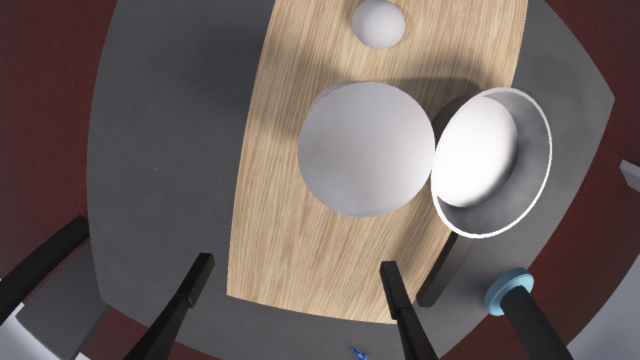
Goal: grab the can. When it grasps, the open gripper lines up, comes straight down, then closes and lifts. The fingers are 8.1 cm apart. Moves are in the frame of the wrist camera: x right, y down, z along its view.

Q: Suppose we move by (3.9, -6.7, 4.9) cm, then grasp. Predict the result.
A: It's held firmly, and lifts cleanly.

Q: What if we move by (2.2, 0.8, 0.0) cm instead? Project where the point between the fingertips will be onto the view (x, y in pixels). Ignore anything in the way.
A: (341, 281)

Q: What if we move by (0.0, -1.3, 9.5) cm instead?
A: (305, 213)

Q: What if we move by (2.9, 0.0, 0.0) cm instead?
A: (355, 265)

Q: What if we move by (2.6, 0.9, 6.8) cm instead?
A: (339, 247)

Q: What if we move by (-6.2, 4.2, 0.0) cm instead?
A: (189, 326)

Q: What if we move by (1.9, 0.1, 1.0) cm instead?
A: (334, 261)

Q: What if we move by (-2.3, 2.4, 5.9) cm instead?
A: (270, 270)
